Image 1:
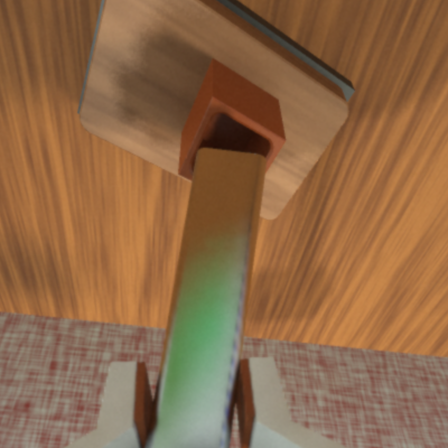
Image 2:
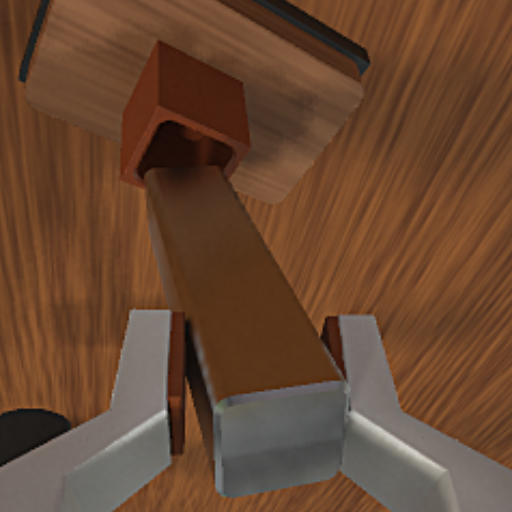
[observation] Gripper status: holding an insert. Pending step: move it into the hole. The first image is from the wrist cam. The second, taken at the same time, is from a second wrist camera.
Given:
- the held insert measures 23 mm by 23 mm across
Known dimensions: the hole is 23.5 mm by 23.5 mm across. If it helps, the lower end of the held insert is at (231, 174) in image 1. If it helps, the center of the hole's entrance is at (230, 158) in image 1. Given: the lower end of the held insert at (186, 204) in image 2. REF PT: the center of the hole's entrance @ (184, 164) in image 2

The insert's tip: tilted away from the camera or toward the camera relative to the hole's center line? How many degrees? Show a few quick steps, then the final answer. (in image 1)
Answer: If it were straight, the insert would be seen about 29° from end-on
It's seen about 50° from end-on
Its rear end leans 50 - 29 = 21° away from the camera, so its tip points toward the camera
=> 21° toward
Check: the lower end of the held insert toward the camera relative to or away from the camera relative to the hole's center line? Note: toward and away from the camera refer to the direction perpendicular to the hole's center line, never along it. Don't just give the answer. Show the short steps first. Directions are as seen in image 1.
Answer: Image 1: tip at (231, 174), hole at (230, 158)
Image 2: tip at (186, 204), hole at (184, 164)
Let g be the gap along the axis, d the offset away from image 1's camera, and s the offset to the right in image 1
s ≈ 0.2 mm
In image 1 it looks 4.9 mm out along the axis: 0.46 g + 0.89 d = 4.9
In image 2 it looks 11.1 mm out along the axis: 0.63 g - 0.77 d + 0.05 s = 11.1
Solving: g = 14.9 mm, d = -2.2 mm
=> Toward
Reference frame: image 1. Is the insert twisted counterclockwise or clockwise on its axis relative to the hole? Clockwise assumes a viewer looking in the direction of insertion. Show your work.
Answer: Across its tip, its midline runs from (201, 171) to (261, 178)
Matched to the hole, that would run from (204, 161) to (257, 187)
So it's rolled about 26° counterclockwise
=> Counterclockwise
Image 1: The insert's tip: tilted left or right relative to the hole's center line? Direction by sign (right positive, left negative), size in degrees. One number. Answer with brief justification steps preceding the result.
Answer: Tip at (231, 174)
50 mm back along its center line: (211, 307)
If it were straight, that would be at (235, 272)
The difference has a component of 26.8 px left
At about 3.33 px/mm, that's 26.8 / 3.33 = 8.0 mm
Its rear end leans asin(8.0 / 50) = 9° that way, so its tip points right
=> 9
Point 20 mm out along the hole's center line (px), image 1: (231, 189)
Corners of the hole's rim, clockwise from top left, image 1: (216, 110), (274, 144), (242, 198), (188, 171)
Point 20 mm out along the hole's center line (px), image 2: (186, 211)
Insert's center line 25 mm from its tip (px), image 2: (201, 241)
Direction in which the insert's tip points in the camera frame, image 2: [-0.29, -0.58, 0.76]
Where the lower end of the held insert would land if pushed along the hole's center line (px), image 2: (184, 170)
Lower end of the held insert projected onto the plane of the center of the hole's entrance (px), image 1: (230, 152)
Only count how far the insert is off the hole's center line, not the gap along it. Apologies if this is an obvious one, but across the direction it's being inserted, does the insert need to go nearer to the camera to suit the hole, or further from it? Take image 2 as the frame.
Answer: nearer
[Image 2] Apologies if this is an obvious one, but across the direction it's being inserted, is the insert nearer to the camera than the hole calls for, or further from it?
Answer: further
